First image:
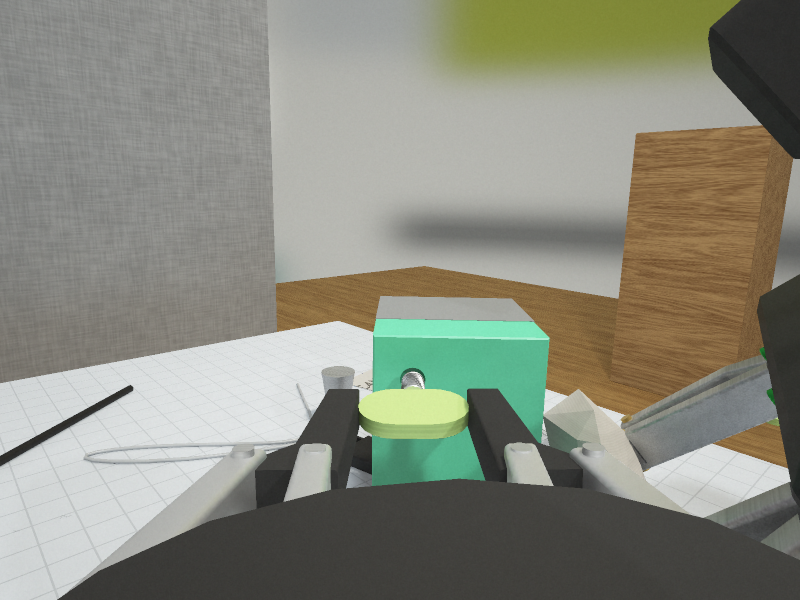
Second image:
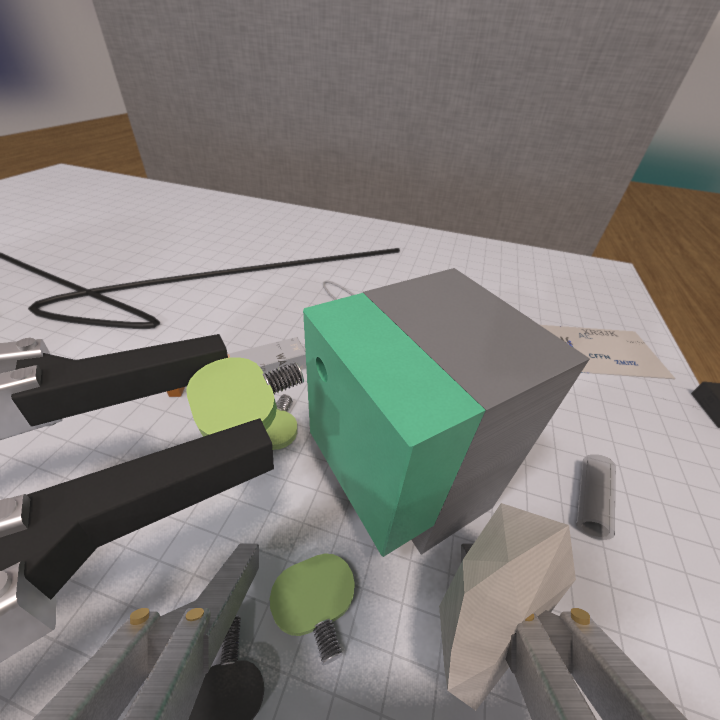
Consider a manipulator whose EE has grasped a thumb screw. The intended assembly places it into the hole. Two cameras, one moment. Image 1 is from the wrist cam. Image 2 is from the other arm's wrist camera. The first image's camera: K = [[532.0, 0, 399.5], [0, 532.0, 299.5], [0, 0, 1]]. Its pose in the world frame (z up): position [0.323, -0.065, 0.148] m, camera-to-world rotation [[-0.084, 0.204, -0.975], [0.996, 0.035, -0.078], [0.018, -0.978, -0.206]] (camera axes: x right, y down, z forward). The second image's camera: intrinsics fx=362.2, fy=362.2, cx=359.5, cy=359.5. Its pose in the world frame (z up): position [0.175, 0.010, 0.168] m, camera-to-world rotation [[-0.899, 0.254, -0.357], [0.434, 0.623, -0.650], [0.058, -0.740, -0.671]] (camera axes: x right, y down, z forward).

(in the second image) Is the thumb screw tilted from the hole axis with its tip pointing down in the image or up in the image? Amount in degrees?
up, 2°
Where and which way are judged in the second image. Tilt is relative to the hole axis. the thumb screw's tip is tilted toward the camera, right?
yes
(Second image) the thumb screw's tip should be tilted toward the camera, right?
no
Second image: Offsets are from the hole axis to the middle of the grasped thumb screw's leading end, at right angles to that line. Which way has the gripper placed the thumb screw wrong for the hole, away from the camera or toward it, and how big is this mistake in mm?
Toward the camera, 2 mm.
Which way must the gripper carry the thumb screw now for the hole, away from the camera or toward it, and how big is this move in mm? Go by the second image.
Away from the camera, 2 mm.
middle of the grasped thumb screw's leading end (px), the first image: (412, 381)
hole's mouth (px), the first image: (412, 379)
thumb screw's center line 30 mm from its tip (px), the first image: (413, 425)
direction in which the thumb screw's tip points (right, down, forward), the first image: [0.02, -0.27, 0.96]
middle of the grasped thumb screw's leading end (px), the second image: (299, 372)
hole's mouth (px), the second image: (321, 369)
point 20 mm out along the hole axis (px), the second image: (264, 389)
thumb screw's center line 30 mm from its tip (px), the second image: (206, 407)
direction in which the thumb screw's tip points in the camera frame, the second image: [0.87, -0.34, 0.36]
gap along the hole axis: 8 mm
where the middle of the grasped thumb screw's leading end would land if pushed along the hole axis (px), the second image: (321, 364)
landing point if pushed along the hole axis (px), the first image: (412, 373)
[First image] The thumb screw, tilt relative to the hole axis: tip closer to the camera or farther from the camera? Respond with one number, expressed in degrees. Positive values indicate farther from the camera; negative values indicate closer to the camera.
-4
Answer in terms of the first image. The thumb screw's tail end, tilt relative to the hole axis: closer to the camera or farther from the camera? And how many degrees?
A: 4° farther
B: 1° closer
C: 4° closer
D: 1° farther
A
